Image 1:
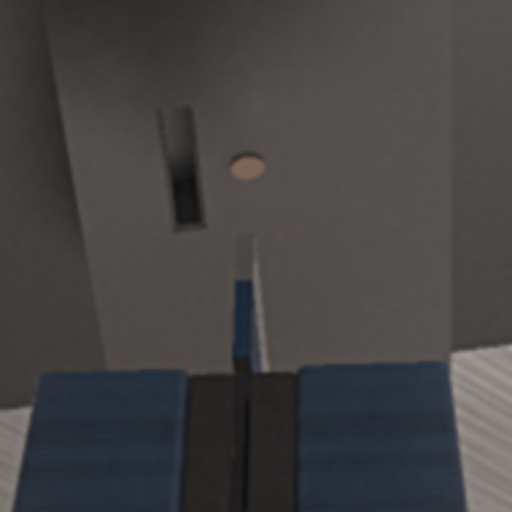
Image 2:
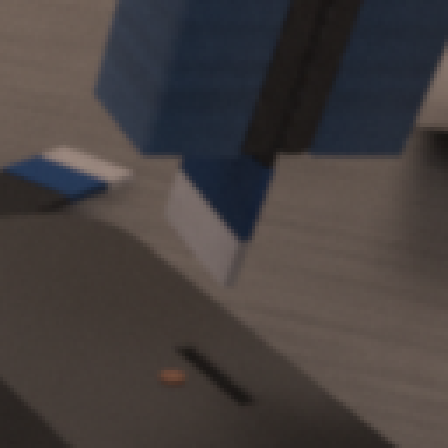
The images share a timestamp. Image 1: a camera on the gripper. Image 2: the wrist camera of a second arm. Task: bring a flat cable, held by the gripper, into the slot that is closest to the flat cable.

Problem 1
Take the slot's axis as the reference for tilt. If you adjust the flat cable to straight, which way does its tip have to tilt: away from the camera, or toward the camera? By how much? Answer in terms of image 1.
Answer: Toward the camera, 11 degrees
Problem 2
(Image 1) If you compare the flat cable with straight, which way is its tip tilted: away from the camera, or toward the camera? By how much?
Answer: Away from the camera, 11 degrees
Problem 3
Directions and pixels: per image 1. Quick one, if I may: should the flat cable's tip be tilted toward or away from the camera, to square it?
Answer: Toward
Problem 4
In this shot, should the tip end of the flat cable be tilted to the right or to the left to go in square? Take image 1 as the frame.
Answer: It should be tilted to the left.
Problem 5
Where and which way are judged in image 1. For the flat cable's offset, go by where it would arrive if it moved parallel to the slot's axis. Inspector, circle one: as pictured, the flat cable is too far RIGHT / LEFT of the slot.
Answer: Right
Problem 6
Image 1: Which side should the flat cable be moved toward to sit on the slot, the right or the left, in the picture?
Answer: left
